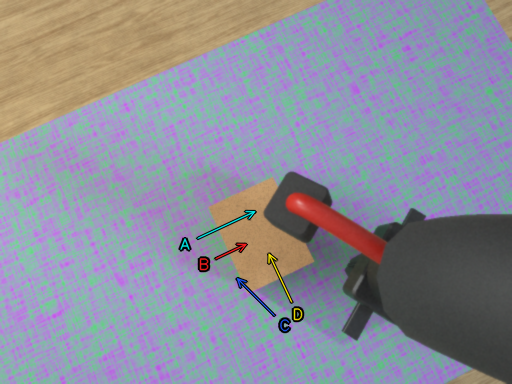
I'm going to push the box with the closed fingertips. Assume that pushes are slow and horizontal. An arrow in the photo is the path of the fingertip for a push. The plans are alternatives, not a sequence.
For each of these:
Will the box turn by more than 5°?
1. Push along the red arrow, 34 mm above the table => No.
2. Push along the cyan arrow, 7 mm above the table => Yes.
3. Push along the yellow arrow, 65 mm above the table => No.
